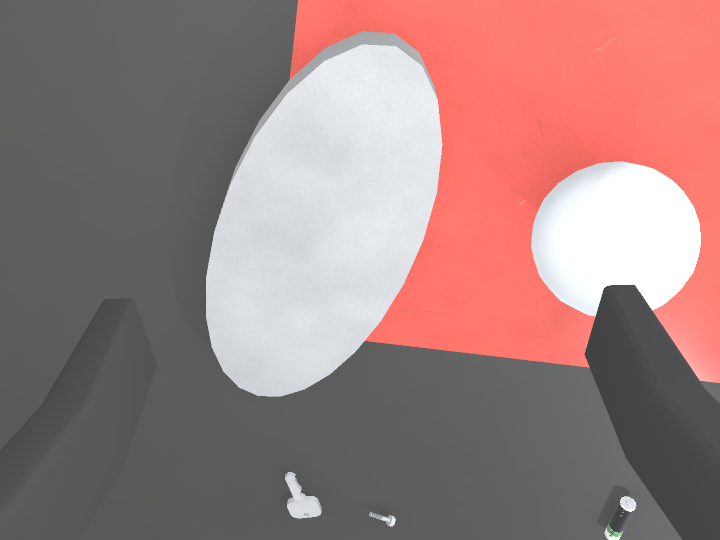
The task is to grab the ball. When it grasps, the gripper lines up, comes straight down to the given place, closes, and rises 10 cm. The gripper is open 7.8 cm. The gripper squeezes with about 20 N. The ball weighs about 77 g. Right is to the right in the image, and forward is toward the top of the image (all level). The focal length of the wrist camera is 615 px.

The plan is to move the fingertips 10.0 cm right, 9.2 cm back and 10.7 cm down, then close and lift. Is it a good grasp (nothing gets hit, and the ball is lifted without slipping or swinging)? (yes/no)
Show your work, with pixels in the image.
Open fingertips: (511, 305) and (704, 300)
Their height above the table: 4.6 cm
Way in: clear.
The fingers overlap it by 1.4 cm from their tips.
They meet a corner or a slope.
That's too steep for friction to hold.
Answer: no
